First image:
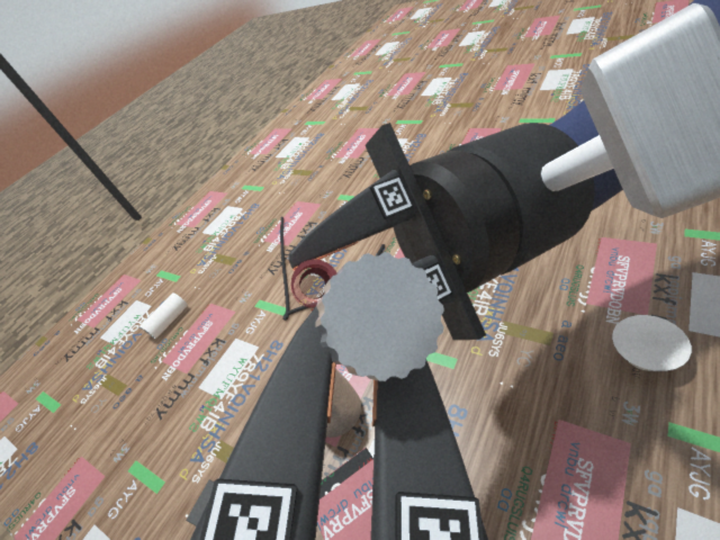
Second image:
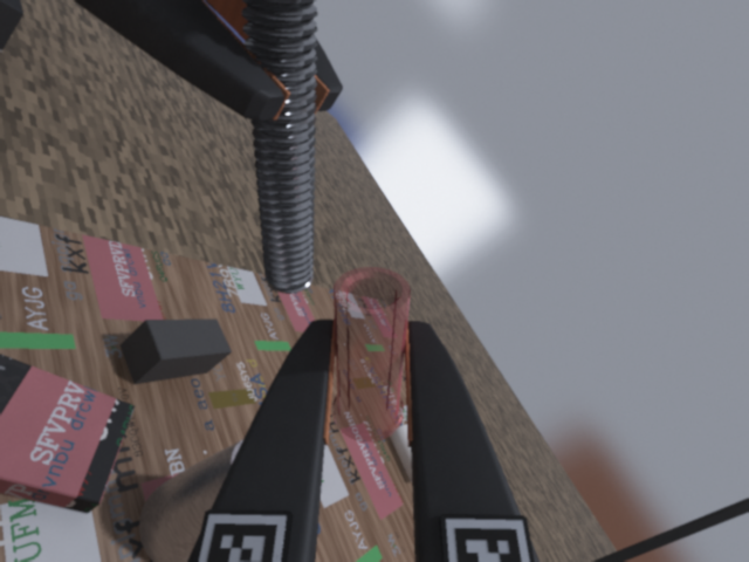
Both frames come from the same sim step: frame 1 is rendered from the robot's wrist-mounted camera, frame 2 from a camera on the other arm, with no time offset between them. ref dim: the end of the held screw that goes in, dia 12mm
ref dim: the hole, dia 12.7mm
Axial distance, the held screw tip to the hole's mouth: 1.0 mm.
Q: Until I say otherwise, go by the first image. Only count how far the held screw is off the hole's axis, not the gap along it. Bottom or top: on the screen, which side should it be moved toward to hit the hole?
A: top

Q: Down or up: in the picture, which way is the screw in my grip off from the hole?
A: down

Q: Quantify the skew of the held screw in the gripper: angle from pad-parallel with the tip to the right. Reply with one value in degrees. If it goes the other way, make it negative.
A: -12

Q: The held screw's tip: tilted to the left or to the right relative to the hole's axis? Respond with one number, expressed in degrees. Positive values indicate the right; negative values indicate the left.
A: -5

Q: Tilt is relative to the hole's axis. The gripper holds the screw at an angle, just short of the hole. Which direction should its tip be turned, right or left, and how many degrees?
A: Right, 5 degrees

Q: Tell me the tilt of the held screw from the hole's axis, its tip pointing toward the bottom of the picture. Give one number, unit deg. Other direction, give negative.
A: 8
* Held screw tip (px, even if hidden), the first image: (332, 332)
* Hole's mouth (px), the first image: (315, 283)
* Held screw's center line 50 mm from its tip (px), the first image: (360, 323)
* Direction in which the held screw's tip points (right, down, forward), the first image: [-0.22, 0.20, 0.95]
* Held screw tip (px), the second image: (289, 278)
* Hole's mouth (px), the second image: (372, 288)
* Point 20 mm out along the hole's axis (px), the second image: (374, 216)
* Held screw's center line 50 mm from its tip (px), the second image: (281, 66)
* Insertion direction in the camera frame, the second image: [-0.03, 0.80, 0.59]
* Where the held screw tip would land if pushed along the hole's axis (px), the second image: (289, 281)
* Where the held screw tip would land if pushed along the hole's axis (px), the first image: (332, 332)

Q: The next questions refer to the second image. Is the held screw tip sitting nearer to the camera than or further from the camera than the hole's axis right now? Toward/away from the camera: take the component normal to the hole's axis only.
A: Further

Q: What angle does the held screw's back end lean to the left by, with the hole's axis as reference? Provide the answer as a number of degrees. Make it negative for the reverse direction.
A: -4

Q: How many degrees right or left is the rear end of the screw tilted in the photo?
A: 4° right.
